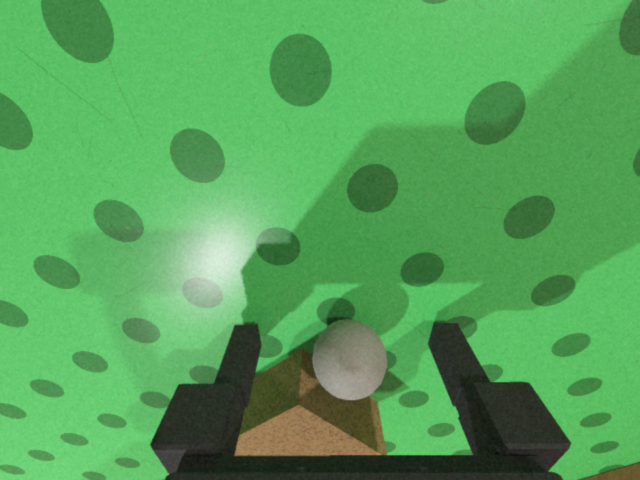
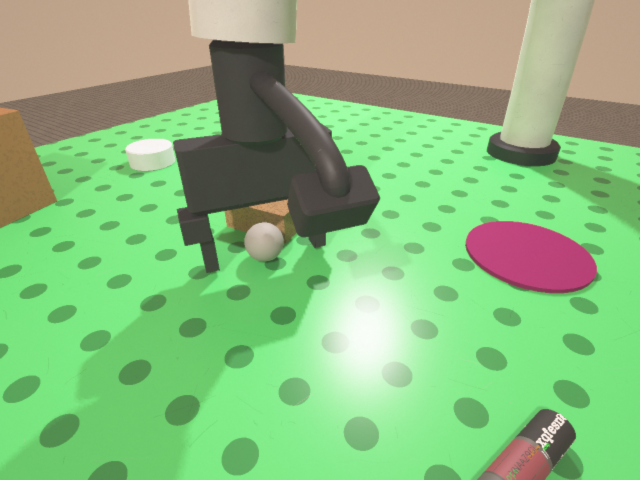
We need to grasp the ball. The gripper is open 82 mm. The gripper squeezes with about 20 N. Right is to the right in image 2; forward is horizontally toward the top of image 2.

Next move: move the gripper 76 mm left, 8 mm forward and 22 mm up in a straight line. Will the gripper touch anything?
Yes.
